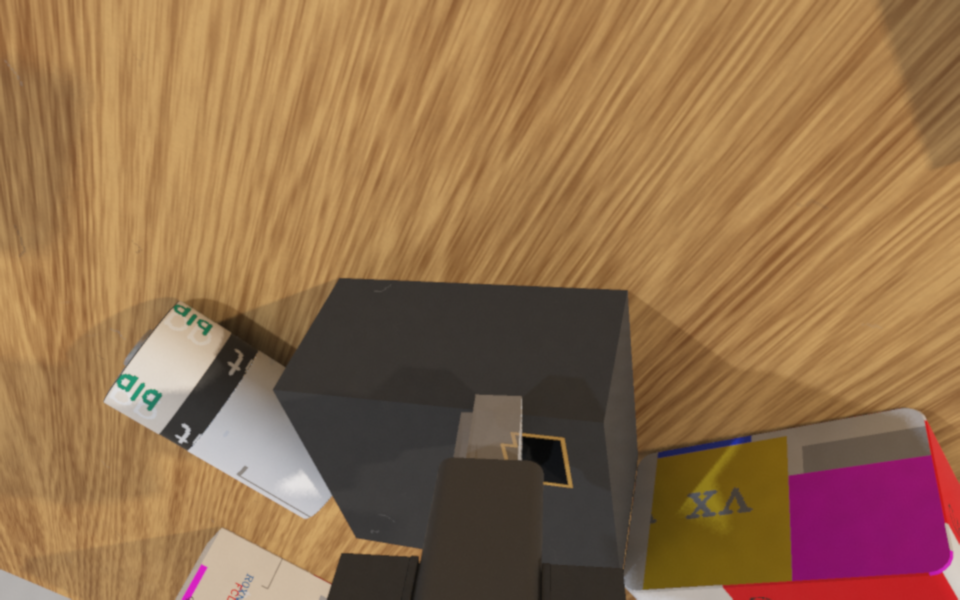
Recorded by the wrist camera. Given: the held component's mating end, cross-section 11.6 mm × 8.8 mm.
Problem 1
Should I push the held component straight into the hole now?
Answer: Not yet. Swing the held component's rear end 8° to the left and 16° further from the camera, pivoting on its leading end. Turn it 7° anticlockwise, as seen from its rear end. Move the held component 7.7 mm to the right and 11.0 mm further from the camera. Then guide it straight in.

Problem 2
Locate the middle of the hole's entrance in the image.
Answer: [542, 460]

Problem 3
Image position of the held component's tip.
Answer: [499, 426]

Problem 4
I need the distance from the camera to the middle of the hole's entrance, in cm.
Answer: 12.0 cm

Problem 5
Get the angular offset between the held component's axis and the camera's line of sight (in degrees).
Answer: 40°

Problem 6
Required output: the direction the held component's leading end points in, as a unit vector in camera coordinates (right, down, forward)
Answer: [0.09, -0.50, 0.86]

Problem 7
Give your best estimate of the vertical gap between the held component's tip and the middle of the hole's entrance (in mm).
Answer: 3.5 mm

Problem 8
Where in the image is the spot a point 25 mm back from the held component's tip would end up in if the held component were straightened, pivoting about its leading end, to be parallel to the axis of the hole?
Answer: [450, 587]

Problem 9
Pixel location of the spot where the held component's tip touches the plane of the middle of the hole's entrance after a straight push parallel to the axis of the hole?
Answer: [504, 407]

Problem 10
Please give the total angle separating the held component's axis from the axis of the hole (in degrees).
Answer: 17°
